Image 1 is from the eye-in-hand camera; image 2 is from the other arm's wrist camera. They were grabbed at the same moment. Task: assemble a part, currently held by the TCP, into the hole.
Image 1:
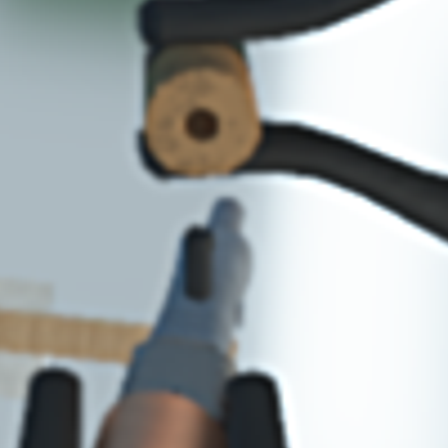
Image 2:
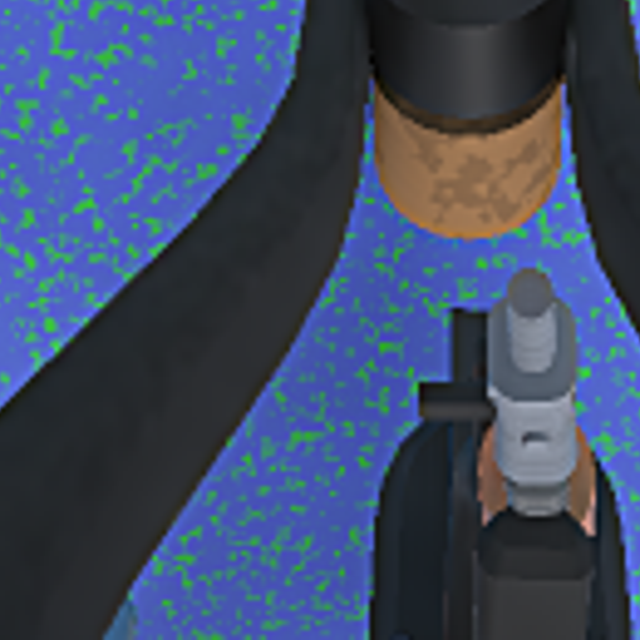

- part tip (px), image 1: (228,211)
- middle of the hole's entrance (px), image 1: (201,125)
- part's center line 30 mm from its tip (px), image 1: (184,372)
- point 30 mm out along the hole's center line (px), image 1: (212,247)
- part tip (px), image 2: (530,293)
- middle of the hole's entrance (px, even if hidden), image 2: (467,153)
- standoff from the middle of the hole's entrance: 12.8 mm
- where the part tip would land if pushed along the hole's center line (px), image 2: (532,186)
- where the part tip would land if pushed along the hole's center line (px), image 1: (222,162)
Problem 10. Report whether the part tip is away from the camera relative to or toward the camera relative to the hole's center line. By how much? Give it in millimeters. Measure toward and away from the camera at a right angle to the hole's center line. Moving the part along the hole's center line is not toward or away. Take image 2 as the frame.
toward, 2.7 mm
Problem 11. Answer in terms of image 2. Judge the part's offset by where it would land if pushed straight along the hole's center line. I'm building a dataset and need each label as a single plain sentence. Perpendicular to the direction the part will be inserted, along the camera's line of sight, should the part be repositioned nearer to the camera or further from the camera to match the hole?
It should be repositioned further from the camera.
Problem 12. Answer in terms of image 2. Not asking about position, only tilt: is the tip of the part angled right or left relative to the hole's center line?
left
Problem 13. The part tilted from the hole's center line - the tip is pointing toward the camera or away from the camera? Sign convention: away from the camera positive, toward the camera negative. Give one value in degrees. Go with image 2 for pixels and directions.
-12
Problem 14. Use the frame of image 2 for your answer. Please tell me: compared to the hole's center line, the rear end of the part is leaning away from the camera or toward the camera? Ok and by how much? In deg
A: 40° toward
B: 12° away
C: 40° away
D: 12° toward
B
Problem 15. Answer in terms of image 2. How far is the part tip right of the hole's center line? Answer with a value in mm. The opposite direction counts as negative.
5.2
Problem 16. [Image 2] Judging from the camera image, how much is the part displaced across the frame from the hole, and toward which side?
5.2 mm toward the right
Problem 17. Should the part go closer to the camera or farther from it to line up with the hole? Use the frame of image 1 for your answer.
Closer
